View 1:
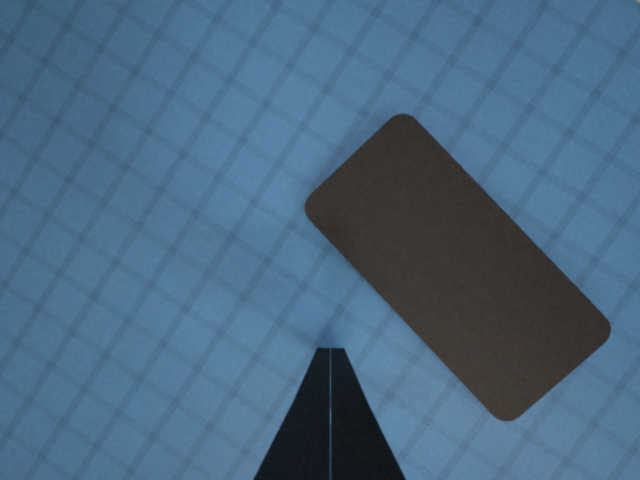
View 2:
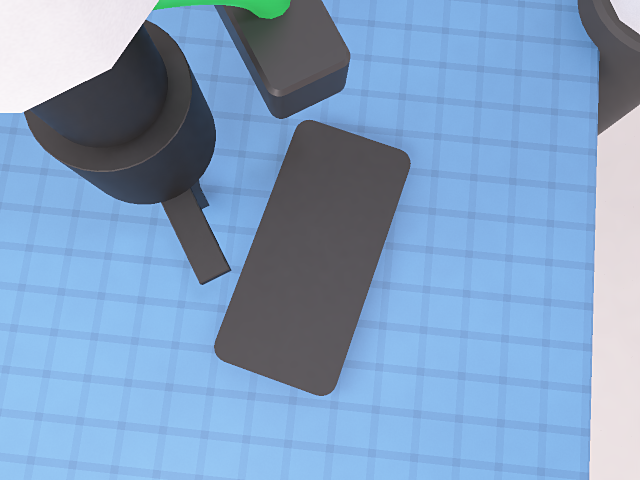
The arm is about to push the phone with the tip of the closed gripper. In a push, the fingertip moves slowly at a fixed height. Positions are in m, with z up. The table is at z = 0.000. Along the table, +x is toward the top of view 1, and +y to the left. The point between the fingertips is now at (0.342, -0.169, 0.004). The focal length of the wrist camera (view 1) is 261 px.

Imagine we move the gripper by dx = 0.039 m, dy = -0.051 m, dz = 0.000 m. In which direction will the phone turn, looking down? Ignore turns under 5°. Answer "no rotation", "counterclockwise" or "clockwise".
no rotation
